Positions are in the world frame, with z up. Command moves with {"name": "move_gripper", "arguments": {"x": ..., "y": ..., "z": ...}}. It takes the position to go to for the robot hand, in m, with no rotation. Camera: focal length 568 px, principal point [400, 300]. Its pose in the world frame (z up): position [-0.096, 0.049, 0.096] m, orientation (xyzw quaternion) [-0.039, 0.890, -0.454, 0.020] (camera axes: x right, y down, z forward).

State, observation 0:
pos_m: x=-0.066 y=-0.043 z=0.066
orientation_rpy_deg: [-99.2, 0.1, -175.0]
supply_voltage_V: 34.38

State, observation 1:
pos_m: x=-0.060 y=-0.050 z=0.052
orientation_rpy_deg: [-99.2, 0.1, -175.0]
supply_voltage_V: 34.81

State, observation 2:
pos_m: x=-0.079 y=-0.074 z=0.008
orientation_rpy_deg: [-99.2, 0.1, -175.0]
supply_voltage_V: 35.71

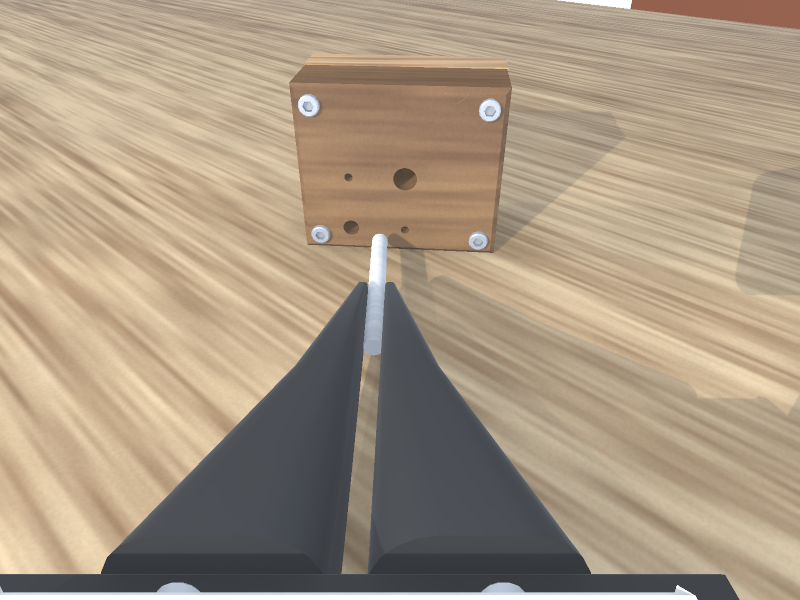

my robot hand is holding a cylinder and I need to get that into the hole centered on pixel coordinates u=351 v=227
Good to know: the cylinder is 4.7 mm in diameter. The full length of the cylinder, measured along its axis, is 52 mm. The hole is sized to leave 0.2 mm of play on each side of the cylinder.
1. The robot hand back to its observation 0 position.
{"name": "move_gripper", "arguments": {"x": -0.066, "y": -0.043, "z": 0.066}}
